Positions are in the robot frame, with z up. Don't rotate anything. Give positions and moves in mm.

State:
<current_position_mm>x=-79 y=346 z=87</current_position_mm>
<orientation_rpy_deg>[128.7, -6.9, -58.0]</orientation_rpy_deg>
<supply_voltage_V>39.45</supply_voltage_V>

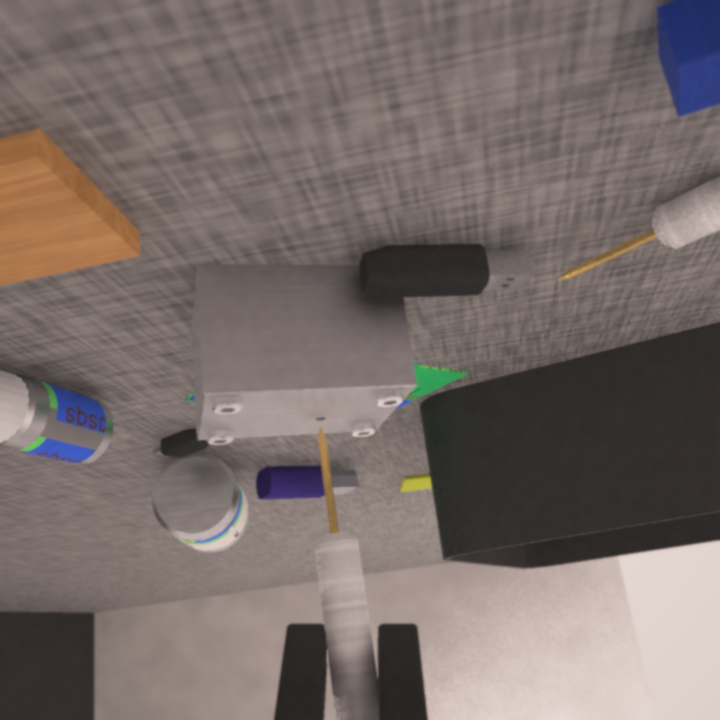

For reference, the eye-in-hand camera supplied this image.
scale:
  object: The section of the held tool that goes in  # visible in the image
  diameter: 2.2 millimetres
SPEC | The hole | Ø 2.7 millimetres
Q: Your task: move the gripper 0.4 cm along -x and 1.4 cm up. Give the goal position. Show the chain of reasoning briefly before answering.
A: Now at x=-79 y=346 z=87
Move by x=-4 y=0 z=14
x: -79 - 4 = -83
y: 346 + 0 = 346
z: 87 + 14 = 101
Answer: x=-83 y=346 z=101
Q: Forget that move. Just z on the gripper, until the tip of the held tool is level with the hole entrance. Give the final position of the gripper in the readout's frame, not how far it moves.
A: x=-79 y=346 z=86
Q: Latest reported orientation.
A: [128.7, -6.9, -58.0]
